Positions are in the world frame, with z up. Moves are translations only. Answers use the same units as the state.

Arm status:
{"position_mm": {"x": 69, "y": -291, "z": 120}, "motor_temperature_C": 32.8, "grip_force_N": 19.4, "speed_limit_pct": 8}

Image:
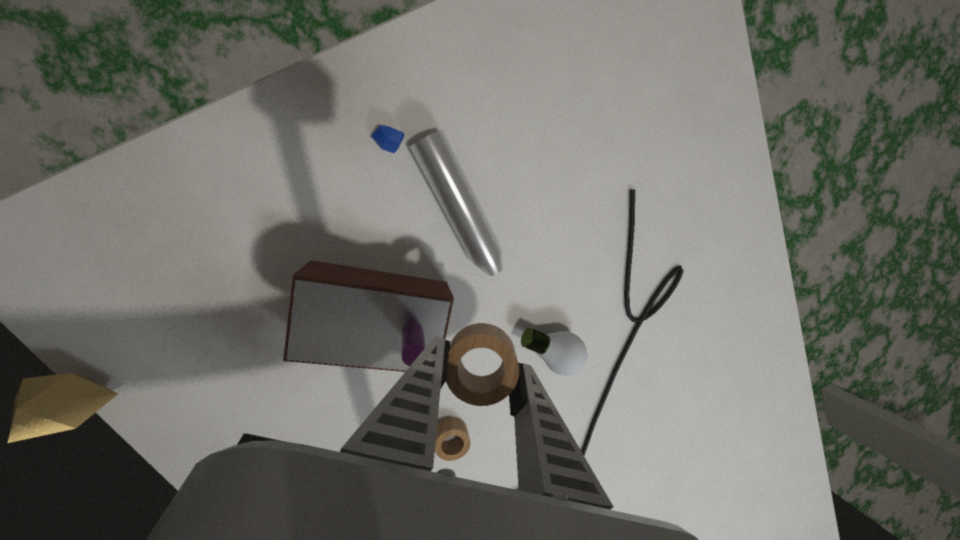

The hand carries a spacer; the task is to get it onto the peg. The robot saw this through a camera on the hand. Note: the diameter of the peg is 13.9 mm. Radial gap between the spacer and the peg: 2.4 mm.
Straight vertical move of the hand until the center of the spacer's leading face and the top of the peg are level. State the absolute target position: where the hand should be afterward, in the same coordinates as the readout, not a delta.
{"x": 69, "y": -291, "z": 76}

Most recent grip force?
19.4 N

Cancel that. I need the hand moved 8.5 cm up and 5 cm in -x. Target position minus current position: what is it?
{"x": -50, "y": 0, "z": 85}
